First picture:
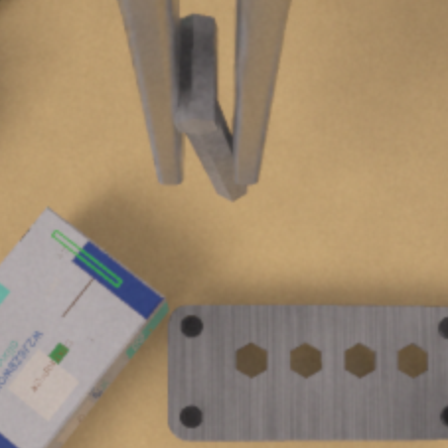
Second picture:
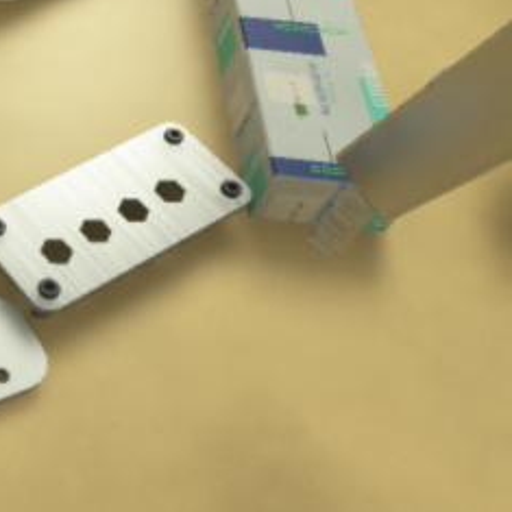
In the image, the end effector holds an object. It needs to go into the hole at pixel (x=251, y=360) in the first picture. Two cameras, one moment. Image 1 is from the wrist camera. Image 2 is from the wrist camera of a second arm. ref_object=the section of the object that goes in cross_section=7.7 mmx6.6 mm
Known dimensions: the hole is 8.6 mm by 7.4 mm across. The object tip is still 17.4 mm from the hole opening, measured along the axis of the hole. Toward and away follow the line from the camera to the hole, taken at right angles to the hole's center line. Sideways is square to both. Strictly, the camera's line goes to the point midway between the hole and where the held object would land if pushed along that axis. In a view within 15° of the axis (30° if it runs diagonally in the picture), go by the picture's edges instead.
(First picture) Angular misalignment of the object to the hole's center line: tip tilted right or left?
right

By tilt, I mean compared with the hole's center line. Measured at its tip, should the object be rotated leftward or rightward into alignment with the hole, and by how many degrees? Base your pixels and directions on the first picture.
Leftward, 9°

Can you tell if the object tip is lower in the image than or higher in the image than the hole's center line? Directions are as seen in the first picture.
higher

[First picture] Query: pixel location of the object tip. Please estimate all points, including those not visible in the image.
[232, 186]

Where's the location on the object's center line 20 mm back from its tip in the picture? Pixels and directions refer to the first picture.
[219, 155]

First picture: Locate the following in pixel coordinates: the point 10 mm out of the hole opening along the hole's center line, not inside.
[253, 354]

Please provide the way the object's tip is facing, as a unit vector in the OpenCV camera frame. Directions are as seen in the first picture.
[0.15, 0.08, 0.99]

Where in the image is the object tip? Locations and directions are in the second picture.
[322, 245]

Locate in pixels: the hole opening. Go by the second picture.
[169, 190]

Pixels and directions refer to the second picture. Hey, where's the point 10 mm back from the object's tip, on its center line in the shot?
[347, 216]

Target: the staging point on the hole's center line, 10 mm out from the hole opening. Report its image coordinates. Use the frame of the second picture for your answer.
[182, 166]

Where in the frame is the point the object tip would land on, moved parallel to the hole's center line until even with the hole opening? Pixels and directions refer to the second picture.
[289, 286]

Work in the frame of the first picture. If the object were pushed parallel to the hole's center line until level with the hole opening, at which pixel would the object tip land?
[231, 209]

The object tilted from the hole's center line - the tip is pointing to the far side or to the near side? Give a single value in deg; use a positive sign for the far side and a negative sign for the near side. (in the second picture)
-8

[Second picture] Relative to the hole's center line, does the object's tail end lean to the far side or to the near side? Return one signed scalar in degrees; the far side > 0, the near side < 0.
8
